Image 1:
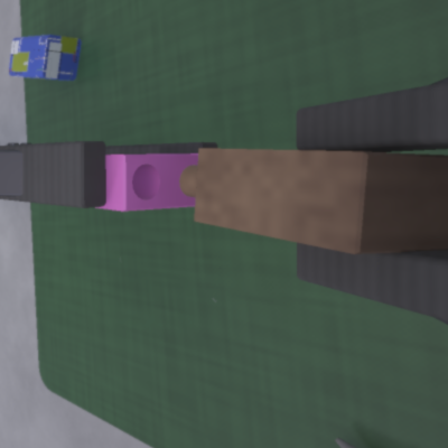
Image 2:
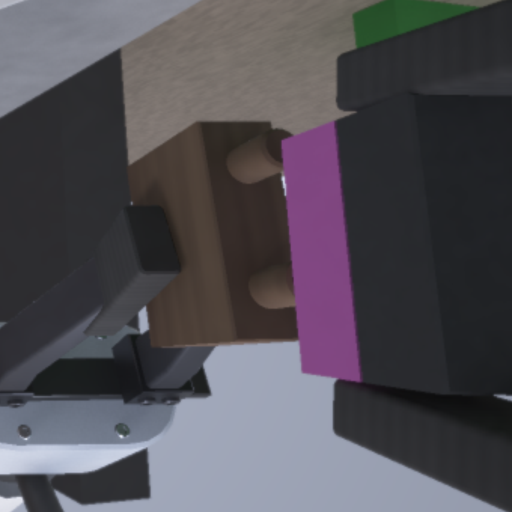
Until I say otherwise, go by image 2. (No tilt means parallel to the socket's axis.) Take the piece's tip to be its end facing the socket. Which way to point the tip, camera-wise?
Toward the camera.

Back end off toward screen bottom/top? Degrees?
Toward screen bottom, 5°

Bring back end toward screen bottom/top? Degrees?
Toward screen top, 5°

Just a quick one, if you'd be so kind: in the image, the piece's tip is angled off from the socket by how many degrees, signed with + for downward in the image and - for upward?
-5°

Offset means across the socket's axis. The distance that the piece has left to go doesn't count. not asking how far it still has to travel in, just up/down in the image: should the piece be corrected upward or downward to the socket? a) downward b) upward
a
